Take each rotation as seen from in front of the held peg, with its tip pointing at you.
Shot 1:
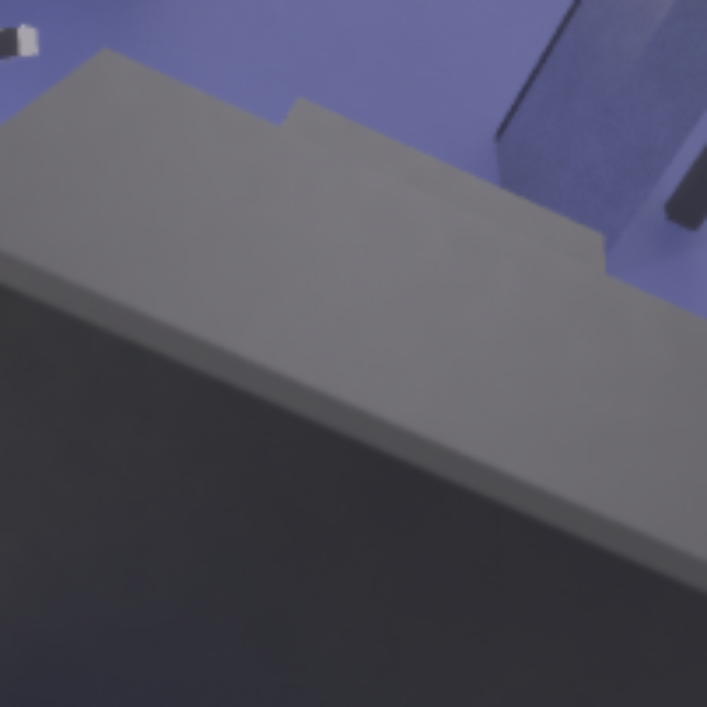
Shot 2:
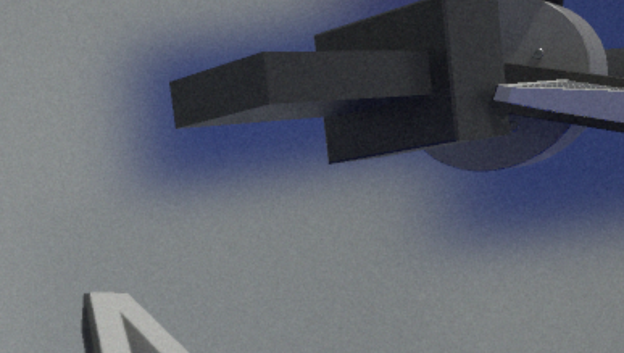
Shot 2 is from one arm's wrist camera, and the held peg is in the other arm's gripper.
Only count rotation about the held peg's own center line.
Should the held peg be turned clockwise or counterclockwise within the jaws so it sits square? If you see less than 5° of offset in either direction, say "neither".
clockwise

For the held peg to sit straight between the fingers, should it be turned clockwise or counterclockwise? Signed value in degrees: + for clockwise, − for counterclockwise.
22.3
